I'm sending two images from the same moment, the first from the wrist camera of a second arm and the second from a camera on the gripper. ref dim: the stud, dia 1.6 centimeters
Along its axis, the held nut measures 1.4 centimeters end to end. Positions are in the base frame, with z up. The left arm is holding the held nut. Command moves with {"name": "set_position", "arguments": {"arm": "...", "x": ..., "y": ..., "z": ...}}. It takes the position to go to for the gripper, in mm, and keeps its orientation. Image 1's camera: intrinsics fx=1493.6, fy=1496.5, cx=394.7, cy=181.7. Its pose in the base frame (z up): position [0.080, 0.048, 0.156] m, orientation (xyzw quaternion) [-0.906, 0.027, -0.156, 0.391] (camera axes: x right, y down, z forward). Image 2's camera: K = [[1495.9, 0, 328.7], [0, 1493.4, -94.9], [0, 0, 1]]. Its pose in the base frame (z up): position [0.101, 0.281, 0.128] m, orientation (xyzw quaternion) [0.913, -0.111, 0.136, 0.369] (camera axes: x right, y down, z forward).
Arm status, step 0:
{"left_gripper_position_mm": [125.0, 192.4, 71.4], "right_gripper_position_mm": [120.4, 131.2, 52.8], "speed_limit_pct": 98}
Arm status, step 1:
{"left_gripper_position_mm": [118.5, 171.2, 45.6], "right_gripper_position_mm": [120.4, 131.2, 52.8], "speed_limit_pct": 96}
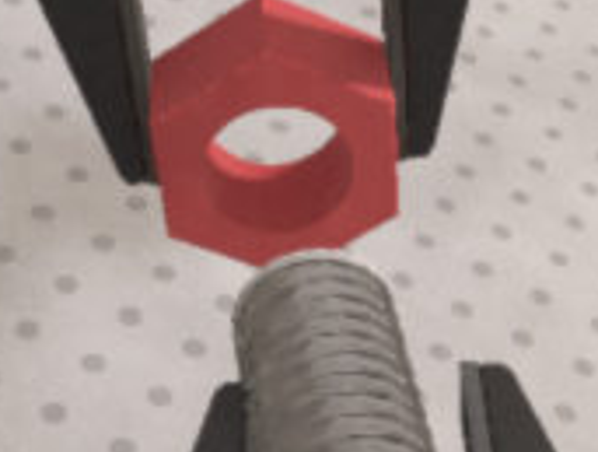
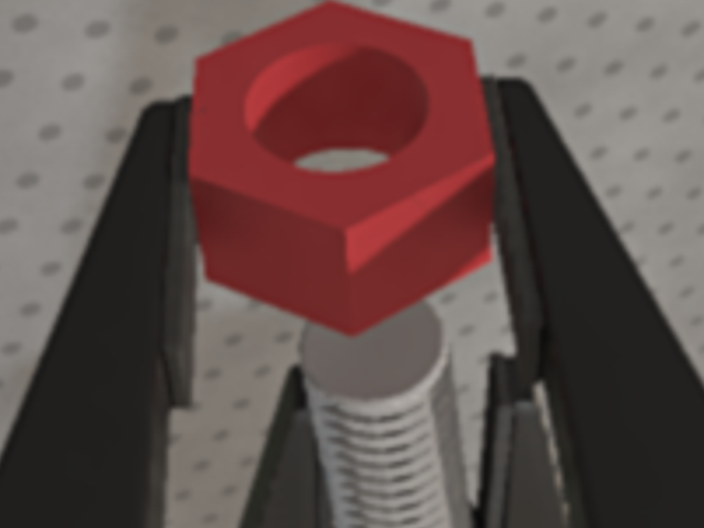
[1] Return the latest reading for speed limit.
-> 96%
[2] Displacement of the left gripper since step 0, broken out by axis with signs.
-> [-6.5, -21.2, -25.8]
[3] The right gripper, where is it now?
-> [120.4, 131.2, 52.8]
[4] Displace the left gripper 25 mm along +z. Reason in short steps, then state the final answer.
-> Now at [118.5, 171.2, 45.6]
Move by [0.0, 0.0, 25.0]
x: 118.5 + 0.0 = 118.5
y: 171.2 + 0.0 = 171.2
z: 45.6 + 25.0 = 70.6
Final answer: {"name": "set_position", "arguments": {"arm": "left", "x": 118.5, "y": 171.2, "z": 70.6}}
